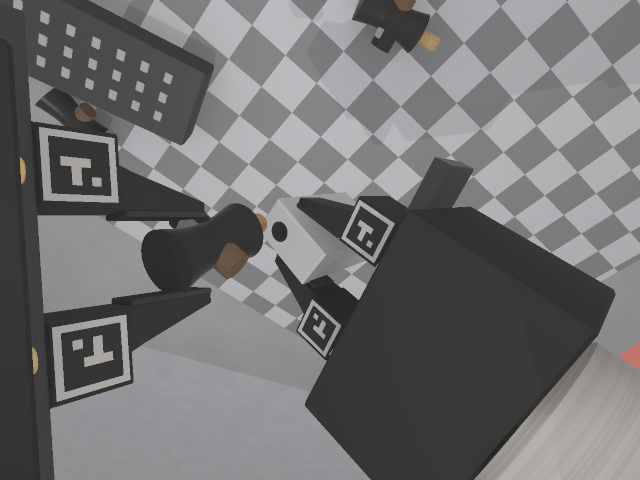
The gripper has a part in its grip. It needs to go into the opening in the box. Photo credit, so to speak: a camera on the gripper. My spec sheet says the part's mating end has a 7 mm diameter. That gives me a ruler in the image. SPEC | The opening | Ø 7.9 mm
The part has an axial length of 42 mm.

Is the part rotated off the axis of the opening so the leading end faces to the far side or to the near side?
Far side
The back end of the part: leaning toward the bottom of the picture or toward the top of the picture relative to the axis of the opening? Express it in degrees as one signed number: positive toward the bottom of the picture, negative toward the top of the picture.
+9
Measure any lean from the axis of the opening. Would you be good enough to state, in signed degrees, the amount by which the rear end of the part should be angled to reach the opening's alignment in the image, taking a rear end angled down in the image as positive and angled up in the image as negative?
-9°
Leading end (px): [259, 222]
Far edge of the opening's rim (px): [271, 232]
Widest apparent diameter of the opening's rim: 21 px
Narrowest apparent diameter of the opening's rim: 16 px
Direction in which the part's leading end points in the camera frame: [0.48, -0.29, 0.83]
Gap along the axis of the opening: 0.0101 m
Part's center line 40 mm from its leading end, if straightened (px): [158, 238]
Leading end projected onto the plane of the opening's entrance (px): [278, 219]
